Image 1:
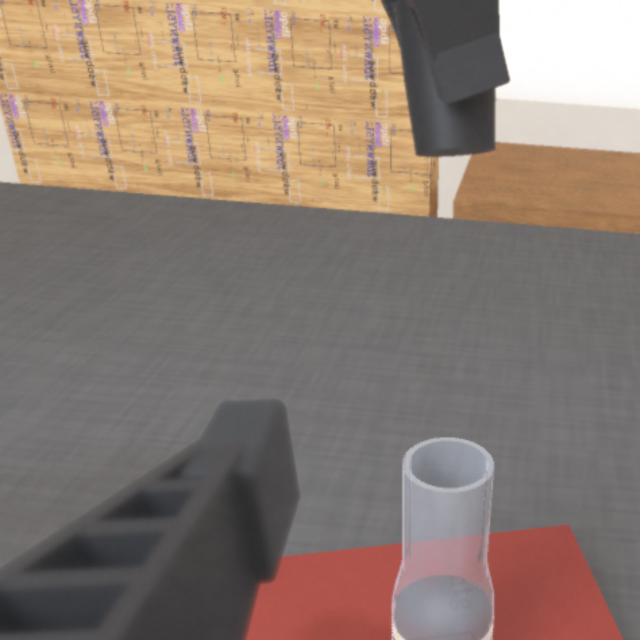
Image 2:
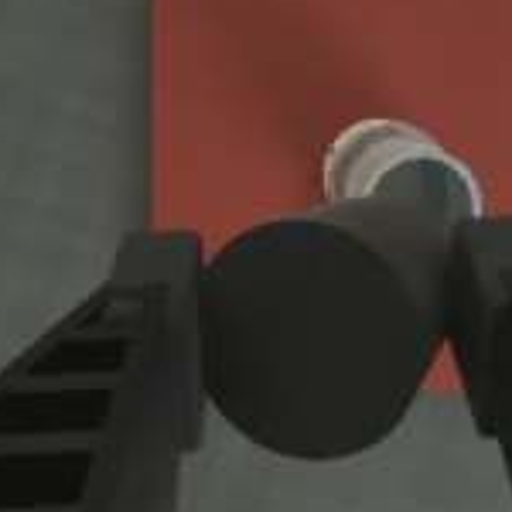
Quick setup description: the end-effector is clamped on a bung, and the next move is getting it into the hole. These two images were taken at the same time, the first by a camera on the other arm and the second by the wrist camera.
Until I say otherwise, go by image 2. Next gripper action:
Swing the bung's tail end 21° right, pivoting on its leading end. Move the bung 17 mm right and 3 mm down in the image. Then guide it straight in.
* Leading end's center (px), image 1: [455, 152]
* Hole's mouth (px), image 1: [448, 463]
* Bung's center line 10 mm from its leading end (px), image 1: [452, 110]
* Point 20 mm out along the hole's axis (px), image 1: [450, 405]
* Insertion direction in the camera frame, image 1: [-0.05, 0.85, 0.53]
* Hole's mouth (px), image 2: [421, 210]
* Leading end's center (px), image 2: [389, 269]
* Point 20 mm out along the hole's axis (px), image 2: [436, 222]
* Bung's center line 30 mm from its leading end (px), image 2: [314, 331]
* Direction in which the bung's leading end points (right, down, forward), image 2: [0.33, -0.18, 0.93]
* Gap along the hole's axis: 85 mm
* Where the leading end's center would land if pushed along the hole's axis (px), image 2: [344, 197]
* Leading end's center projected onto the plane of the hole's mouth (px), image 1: [446, 430]
